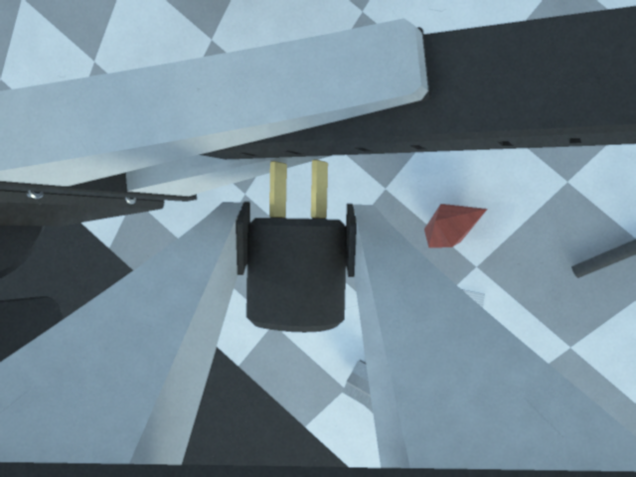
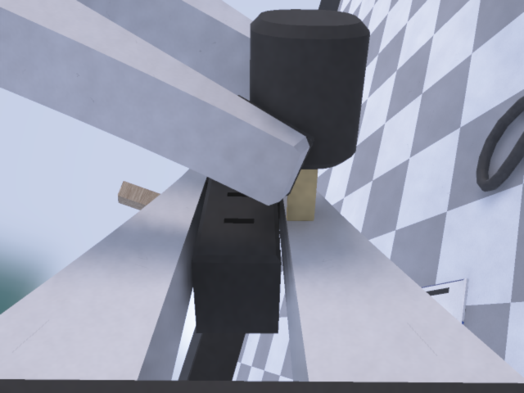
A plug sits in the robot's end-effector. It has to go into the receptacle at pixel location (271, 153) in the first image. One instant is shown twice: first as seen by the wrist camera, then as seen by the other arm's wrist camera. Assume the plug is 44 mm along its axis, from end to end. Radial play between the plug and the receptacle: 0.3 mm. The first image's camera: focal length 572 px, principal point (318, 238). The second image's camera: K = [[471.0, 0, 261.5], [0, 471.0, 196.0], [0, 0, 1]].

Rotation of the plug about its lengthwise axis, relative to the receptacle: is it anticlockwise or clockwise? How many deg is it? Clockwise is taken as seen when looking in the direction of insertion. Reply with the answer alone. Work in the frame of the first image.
Anticlockwise, 1°
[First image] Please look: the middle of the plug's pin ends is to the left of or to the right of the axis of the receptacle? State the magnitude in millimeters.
Right, 7.1 mm
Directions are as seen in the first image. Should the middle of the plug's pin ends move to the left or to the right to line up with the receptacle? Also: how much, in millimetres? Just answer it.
Left, 7.1 mm
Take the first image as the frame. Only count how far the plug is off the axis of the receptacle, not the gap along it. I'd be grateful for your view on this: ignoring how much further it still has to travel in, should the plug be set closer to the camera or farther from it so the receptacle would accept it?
closer
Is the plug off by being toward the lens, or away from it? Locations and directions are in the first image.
Away from the lens, 12.1 mm.
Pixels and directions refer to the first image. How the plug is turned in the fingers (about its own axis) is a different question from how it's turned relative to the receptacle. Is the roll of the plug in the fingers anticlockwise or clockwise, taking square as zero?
Anticlockwise
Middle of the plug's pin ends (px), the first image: (299, 161)
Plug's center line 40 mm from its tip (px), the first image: (295, 311)
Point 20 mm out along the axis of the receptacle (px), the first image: (269, 235)
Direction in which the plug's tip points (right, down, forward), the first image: [0.02, -1.00, -0.03]
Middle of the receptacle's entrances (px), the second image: (240, 207)
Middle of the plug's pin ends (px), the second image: (297, 206)
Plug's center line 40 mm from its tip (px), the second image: (307, 35)
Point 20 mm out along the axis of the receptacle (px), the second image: (239, 129)
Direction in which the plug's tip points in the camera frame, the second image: [-0.02, 0.88, 0.48]
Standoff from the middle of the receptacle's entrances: 0.4 mm
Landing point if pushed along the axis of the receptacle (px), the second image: (297, 207)
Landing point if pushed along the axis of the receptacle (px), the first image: (299, 159)
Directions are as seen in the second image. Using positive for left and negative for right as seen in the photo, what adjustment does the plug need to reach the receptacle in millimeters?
+14.0 mm
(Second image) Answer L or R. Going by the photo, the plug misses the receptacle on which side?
R
